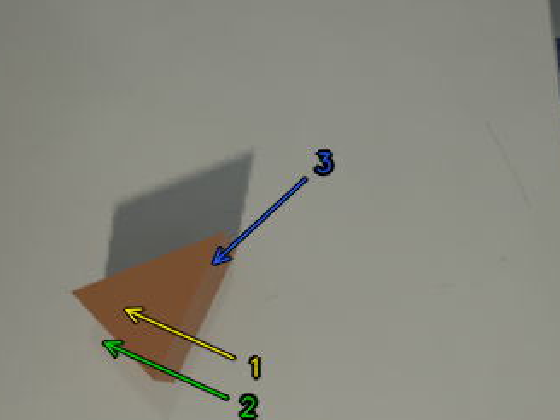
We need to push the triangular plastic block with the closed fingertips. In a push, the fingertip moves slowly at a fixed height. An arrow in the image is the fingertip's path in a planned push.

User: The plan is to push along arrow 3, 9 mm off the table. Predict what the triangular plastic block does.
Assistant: It slides along with almost no turn.
